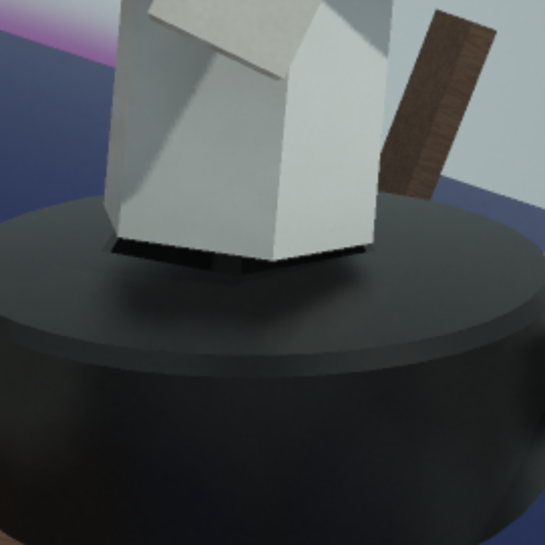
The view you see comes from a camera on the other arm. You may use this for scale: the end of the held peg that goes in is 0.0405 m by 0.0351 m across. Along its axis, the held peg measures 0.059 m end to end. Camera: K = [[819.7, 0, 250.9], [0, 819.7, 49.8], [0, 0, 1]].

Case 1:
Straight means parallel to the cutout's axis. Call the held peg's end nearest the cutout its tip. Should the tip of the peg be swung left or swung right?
It should be swung right.

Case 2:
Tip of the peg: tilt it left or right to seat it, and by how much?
Right by 5°

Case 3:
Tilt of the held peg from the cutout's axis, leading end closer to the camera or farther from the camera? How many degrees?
closer, 2°

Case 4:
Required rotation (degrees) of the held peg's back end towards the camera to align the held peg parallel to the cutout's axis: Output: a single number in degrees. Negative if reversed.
2

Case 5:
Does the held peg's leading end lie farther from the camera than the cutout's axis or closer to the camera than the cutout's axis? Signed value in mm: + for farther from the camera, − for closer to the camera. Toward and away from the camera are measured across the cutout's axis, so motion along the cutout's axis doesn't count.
-11.1

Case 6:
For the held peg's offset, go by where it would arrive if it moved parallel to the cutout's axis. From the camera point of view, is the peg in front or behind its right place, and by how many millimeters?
In front, 11.1 mm

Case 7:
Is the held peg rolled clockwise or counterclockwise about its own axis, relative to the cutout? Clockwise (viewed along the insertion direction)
counterclockwise

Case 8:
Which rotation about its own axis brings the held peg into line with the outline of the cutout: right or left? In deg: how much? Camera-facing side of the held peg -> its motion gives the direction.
left, 15°
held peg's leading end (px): (232, 222)
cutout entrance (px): (239, 230)
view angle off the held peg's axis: 78°
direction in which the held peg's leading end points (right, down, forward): [-0.09, 1.00, 0.00]
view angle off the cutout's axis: 75°
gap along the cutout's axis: 4.0 mm
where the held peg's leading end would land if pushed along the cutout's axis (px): (232, 250)
